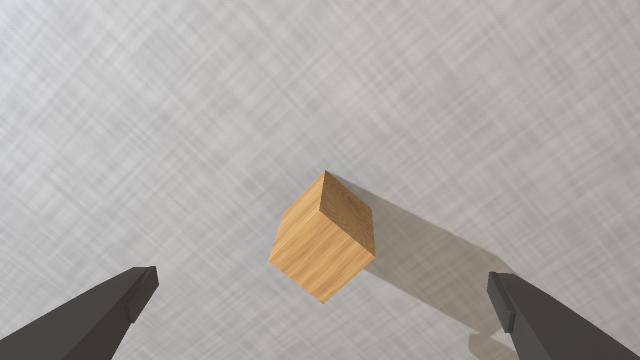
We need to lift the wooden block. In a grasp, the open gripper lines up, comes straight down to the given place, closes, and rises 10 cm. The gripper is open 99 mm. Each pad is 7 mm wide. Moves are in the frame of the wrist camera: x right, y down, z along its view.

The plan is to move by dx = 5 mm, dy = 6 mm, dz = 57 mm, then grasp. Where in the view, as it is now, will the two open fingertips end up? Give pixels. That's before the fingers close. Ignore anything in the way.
(216, 262) and (452, 266)

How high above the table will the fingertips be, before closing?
12 mm

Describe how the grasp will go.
It slips out as the fingers close.
